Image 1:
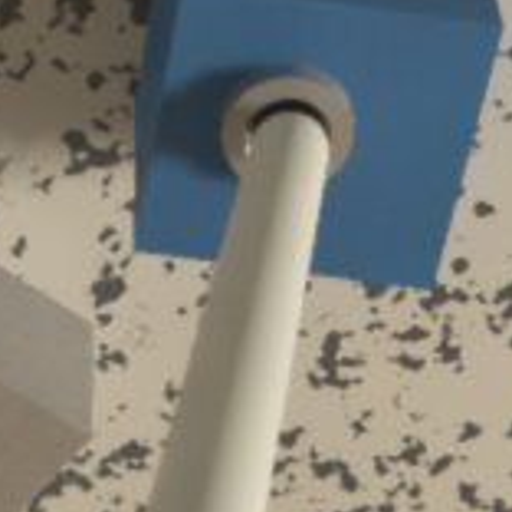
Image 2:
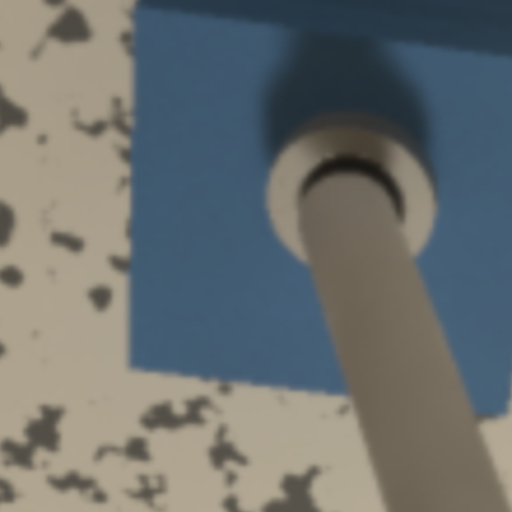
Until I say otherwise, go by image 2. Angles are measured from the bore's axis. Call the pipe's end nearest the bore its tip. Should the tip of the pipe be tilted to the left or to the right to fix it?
The tip should be tilted to the right.

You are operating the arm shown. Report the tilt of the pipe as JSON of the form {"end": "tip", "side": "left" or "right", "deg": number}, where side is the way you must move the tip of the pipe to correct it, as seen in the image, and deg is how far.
{"end": "tip", "side": "right", "deg": 11.1}

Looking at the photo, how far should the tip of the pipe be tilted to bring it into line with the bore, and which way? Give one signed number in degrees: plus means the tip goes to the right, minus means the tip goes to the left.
11.1°

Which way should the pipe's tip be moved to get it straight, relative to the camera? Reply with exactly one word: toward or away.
toward

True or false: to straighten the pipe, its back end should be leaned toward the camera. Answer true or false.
false
